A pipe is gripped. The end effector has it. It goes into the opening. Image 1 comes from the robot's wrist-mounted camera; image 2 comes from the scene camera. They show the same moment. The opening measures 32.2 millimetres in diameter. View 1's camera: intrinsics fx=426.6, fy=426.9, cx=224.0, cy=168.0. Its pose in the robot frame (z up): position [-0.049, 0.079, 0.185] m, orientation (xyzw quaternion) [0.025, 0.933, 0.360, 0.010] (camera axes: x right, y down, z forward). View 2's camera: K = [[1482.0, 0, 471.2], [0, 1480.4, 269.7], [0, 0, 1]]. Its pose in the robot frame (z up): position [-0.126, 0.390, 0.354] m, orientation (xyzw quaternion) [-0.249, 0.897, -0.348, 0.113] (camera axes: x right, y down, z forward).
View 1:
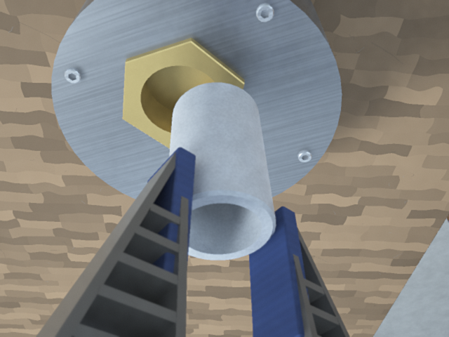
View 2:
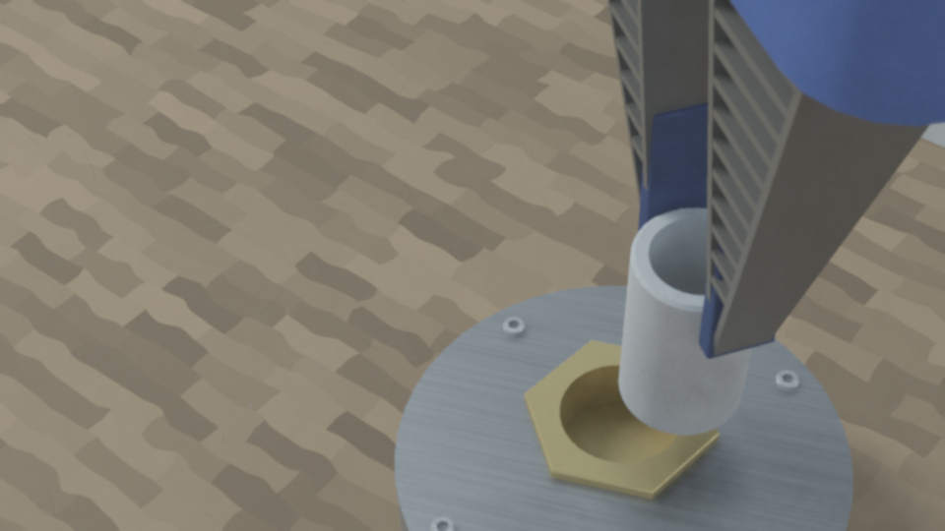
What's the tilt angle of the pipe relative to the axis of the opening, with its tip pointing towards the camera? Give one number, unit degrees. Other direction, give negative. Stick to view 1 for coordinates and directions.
+2
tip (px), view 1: x=215, y=119
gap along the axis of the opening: 17 mm

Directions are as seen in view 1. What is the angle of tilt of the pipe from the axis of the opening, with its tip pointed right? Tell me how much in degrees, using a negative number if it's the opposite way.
-2
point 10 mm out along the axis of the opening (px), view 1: x=179, y=116
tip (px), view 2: x=680, y=383
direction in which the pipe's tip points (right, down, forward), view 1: [-0.04, -0.70, 0.71]
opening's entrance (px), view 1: x=181, y=102
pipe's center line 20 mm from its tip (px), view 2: x=687, y=335
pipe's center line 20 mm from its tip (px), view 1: x=217, y=157
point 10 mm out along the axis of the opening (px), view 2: x=622, y=388
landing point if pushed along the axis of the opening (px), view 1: x=216, y=92
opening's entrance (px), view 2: x=620, y=412

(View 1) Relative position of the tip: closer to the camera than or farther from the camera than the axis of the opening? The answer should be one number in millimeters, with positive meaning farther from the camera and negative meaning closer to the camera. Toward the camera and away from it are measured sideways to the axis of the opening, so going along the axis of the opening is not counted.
-6
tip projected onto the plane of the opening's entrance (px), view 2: x=675, y=425
